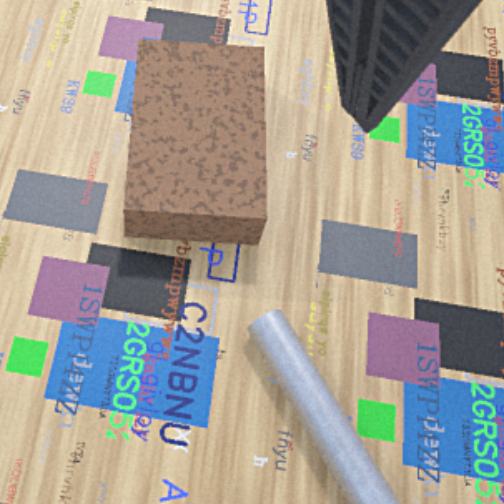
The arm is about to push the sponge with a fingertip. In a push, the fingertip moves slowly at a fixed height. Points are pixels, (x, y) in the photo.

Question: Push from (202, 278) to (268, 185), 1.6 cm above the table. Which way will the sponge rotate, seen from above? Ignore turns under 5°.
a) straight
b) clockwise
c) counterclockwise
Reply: c
